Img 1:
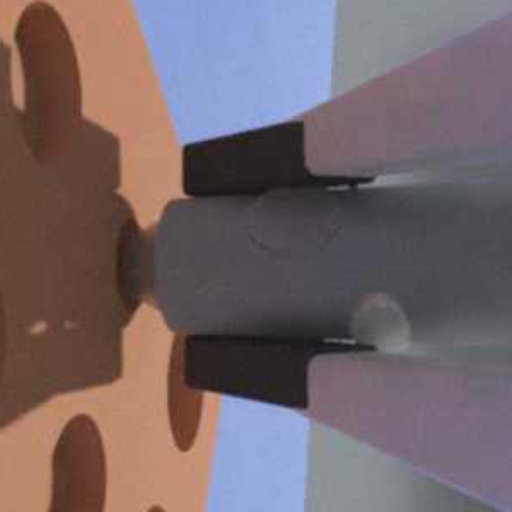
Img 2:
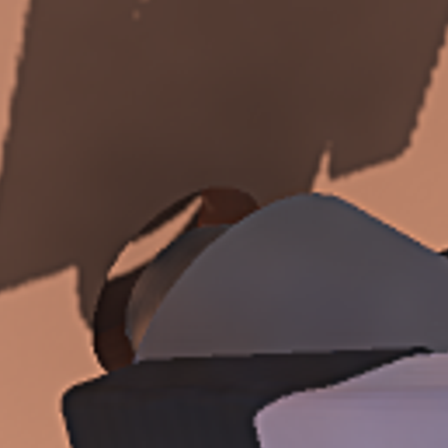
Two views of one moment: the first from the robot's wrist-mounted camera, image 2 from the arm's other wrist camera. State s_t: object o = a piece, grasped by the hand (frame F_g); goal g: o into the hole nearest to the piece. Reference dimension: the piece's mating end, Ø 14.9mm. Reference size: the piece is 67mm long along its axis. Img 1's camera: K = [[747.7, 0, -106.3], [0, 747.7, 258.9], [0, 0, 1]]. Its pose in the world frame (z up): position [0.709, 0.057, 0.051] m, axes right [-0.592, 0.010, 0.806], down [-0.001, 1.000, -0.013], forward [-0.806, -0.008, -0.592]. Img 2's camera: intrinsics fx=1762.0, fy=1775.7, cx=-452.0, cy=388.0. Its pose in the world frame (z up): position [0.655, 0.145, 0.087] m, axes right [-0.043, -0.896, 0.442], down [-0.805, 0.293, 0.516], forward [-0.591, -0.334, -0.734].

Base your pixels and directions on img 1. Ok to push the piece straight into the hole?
Yes. It's lined up and straight, so guide it straight in.
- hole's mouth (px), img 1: x=132, y=265
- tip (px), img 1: x=134, y=266
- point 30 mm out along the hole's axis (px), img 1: x=334, y=264
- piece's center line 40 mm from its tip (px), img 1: x=421, y=263
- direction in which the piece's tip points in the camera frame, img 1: [-0.81, 0.01, 0.59]
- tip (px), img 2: x=183, y=290
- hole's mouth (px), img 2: x=180, y=287
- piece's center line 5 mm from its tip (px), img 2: x=232, y=323
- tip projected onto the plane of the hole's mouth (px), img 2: x=179, y=287
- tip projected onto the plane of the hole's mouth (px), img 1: x=132, y=266
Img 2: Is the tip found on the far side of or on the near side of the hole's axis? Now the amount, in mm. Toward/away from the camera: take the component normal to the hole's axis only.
0 mm
